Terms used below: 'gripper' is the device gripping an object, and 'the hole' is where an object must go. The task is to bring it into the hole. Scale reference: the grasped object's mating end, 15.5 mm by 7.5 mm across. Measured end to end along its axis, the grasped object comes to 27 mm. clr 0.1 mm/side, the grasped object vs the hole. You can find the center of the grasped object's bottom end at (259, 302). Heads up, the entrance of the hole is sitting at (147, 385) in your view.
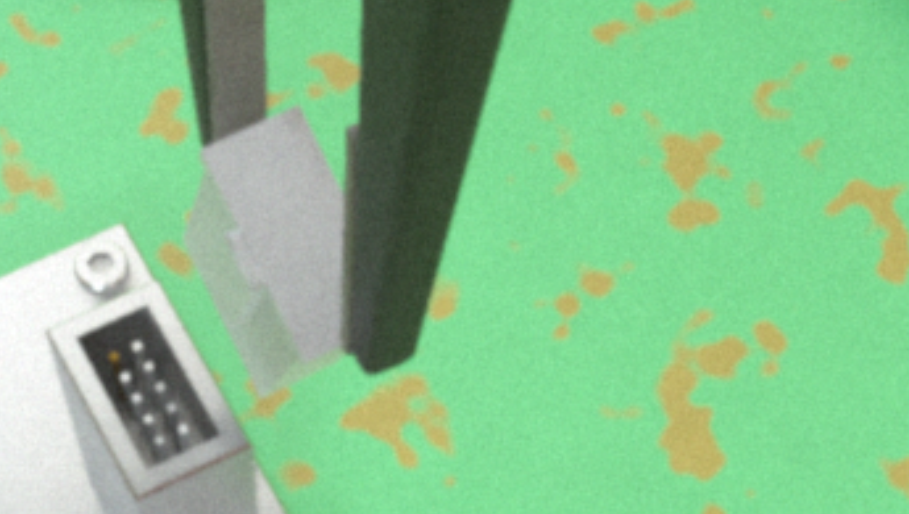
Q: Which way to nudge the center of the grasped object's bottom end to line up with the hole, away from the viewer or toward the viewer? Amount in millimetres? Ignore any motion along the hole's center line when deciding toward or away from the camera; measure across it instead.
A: 0 mm

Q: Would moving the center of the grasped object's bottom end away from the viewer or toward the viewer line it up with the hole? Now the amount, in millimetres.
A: 0 mm

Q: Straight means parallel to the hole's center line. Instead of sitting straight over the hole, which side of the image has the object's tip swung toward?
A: Left

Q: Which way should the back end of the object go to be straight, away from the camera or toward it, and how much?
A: Away from the camera, 19 degrees.

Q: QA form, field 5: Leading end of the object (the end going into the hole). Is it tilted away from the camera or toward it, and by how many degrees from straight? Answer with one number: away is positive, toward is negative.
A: 19°

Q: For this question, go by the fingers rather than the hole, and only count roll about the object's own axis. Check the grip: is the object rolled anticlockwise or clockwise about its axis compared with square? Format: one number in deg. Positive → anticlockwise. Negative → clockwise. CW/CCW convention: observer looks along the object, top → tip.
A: -2
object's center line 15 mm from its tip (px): (280, 267)
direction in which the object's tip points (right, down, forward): [-0.14, 0.03, 0.99]
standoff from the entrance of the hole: 13 mm
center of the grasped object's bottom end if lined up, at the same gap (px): (134, 319)
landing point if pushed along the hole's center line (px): (262, 369)
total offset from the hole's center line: 11 mm
